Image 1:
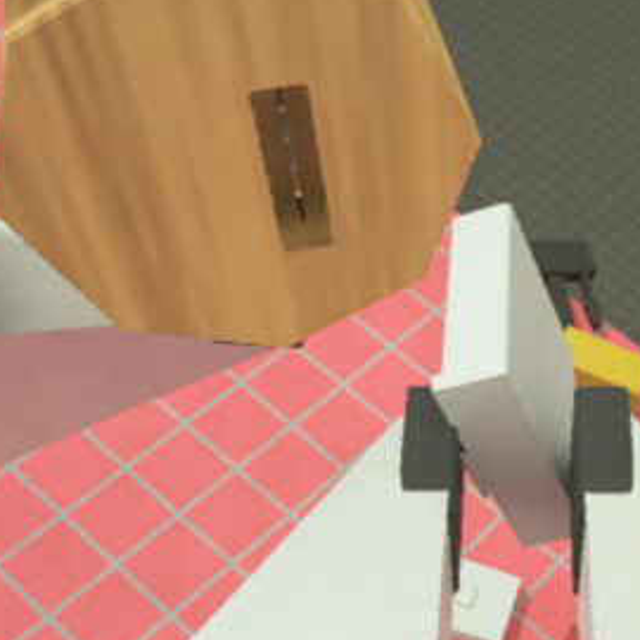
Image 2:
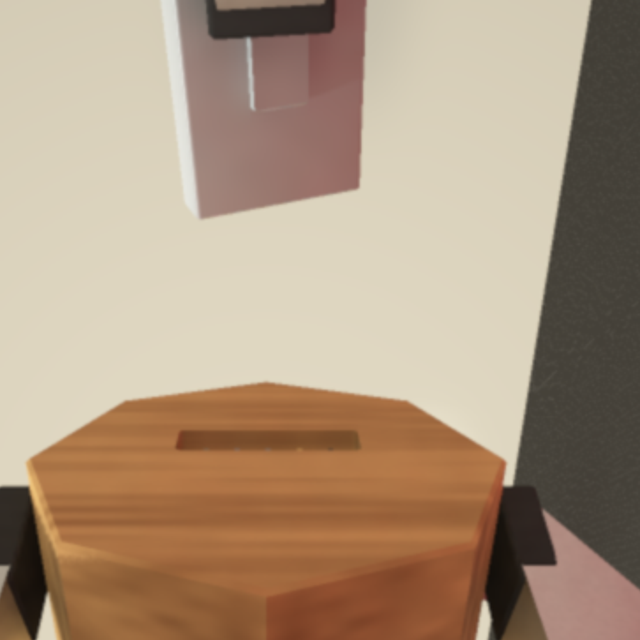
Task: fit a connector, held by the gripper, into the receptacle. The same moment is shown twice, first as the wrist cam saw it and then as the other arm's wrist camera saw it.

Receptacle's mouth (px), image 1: [294, 174]
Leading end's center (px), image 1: [517, 291]
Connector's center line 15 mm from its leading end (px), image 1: [516, 383]
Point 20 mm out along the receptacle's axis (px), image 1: [315, 278]
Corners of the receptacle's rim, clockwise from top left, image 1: [247, 91], [307, 83], [334, 245], [283, 253]
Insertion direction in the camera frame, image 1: [-0.23, -0.78, 0.58]
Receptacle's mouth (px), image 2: [268, 439]
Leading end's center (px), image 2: [272, 196]
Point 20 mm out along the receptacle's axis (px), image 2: [268, 284]
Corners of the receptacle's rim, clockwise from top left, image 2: [179, 429], [356, 429], [362, 450], [174, 450]
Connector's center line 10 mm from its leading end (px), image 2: [269, 118]
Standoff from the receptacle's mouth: 27.1 mm
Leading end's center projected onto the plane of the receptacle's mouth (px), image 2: [272, 384]
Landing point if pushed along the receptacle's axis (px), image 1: [466, 152]

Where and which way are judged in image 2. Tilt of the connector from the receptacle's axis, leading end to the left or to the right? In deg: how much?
3 degrees right

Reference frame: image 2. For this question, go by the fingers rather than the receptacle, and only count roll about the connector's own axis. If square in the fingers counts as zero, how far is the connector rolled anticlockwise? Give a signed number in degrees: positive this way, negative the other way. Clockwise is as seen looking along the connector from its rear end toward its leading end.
20

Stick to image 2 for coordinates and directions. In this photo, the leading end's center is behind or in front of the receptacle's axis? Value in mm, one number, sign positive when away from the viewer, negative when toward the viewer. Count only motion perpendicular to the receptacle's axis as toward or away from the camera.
22.4

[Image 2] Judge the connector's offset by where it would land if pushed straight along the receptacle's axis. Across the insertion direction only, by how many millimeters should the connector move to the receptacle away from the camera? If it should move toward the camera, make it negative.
-22.4 mm

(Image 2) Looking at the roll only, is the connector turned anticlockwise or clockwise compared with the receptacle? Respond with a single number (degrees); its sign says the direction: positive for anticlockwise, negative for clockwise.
19

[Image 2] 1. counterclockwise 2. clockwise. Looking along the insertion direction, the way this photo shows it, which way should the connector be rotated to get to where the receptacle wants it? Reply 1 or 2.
2

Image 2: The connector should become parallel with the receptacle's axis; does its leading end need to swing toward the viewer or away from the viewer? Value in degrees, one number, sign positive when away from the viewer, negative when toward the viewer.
-14

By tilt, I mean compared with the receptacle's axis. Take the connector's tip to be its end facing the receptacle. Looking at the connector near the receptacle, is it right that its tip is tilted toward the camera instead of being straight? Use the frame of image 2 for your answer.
No

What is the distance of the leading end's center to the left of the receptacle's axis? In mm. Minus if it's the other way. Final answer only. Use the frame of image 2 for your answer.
-0.5

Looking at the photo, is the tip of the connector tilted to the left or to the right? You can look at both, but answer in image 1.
To the right.

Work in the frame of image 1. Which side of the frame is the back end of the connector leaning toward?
Left

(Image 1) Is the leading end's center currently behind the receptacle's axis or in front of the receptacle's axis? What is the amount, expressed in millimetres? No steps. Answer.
3.7 mm behind

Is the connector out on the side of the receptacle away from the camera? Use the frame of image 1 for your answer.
Yes
